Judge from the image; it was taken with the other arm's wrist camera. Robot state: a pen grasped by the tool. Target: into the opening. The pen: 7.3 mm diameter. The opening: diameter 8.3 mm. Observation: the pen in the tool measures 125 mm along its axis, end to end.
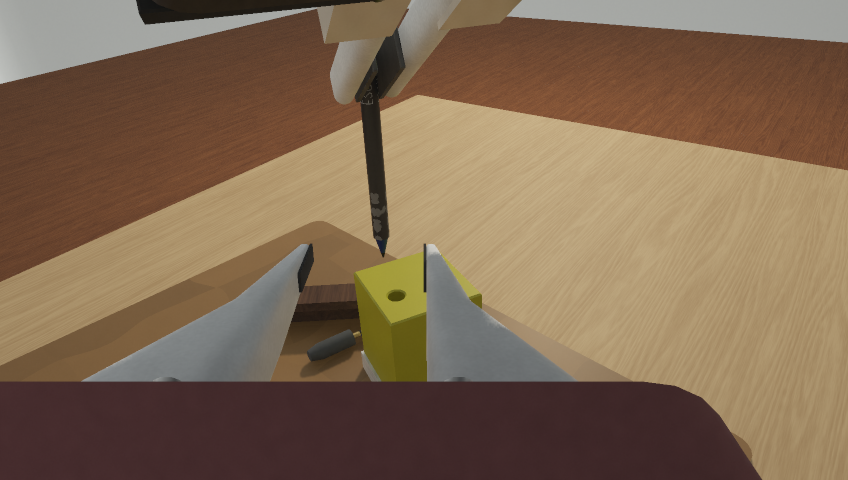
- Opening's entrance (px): [396, 295]
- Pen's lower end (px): [383, 256]
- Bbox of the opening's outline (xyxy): [387, 290, 404, 300]
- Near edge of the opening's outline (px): [396, 300]
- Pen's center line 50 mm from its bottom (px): [374, 156]
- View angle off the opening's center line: 54°
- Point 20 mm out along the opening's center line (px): [392, 260]
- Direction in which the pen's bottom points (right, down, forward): [0.03, 0.84, 0.55]
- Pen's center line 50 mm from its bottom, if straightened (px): [372, 154]
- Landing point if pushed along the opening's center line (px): [387, 298]

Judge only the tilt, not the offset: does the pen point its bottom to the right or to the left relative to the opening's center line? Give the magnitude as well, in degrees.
Left, 1°

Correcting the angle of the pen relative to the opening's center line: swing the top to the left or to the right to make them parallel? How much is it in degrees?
Left, 1°

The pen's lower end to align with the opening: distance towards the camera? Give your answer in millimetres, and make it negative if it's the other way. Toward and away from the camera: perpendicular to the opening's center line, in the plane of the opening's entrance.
-1.9

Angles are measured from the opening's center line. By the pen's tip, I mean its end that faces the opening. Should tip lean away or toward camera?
toward

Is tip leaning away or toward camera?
away
